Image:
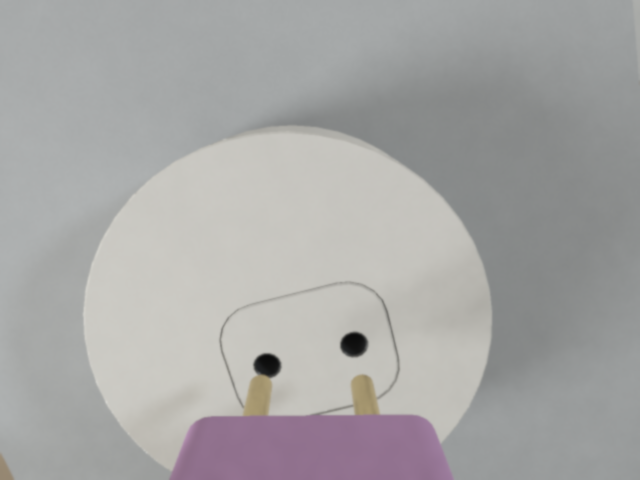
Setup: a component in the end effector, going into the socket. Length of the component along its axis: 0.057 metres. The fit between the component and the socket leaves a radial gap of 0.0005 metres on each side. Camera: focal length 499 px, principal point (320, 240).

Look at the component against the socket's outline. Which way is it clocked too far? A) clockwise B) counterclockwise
A
